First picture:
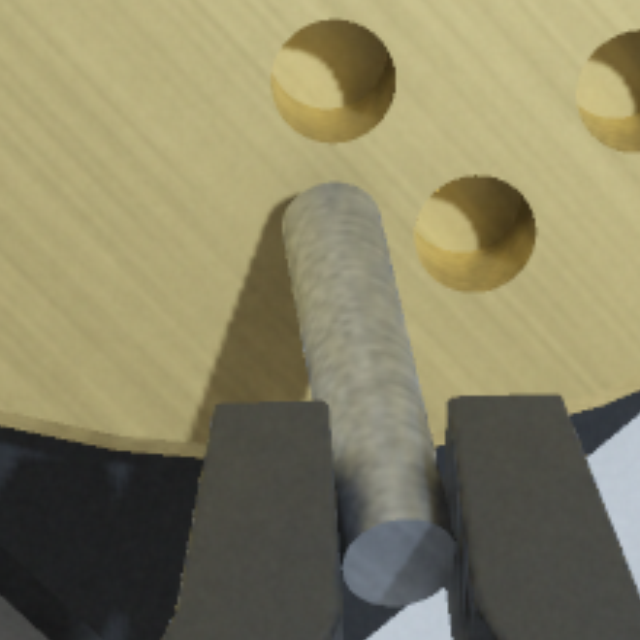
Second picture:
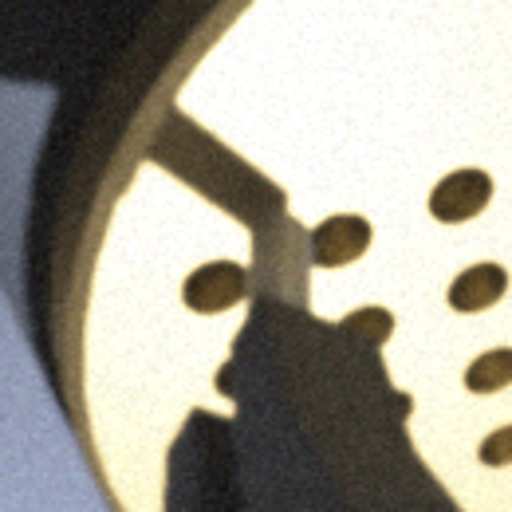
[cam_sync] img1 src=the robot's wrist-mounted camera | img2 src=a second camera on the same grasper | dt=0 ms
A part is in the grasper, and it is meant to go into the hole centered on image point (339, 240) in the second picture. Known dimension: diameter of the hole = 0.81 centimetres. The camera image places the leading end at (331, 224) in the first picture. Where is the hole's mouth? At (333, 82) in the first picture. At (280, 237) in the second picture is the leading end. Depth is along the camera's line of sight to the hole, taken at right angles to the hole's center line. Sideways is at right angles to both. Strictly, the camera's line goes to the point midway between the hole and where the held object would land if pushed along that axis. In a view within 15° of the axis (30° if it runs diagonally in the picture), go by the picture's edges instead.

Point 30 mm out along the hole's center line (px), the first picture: (356, 218)
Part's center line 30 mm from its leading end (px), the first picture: (393, 530)
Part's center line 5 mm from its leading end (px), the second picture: (279, 265)
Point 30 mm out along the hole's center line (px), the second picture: (439, 436)
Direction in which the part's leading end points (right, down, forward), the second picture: [0.06, -0.66, 0.75]
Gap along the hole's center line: 3.0 mm
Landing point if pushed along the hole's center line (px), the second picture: (272, 220)
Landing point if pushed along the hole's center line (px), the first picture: (329, 211)
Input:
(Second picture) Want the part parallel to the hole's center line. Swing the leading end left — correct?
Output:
Yes
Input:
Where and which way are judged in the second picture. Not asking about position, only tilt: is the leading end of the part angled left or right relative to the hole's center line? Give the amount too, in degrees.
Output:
Right, 14 degrees
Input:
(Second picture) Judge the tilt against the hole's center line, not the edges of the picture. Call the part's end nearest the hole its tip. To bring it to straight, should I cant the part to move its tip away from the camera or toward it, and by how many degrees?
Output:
Tip toward the camera, 11°
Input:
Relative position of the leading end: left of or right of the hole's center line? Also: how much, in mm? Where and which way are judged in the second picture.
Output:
Left, 5.3 mm
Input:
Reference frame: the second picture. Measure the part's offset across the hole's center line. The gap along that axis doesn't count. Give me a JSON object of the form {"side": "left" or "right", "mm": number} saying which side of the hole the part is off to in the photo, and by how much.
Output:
{"side": "left", "mm": 5.3}
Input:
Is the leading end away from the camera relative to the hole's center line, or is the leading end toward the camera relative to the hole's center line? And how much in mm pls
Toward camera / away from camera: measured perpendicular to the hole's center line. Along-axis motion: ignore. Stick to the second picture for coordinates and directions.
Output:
Toward, 6.7 mm
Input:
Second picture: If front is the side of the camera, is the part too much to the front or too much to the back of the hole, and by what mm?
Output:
Too much to the front, 6.7 mm.
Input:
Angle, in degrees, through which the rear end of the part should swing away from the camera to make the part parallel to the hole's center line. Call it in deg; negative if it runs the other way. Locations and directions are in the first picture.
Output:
-18
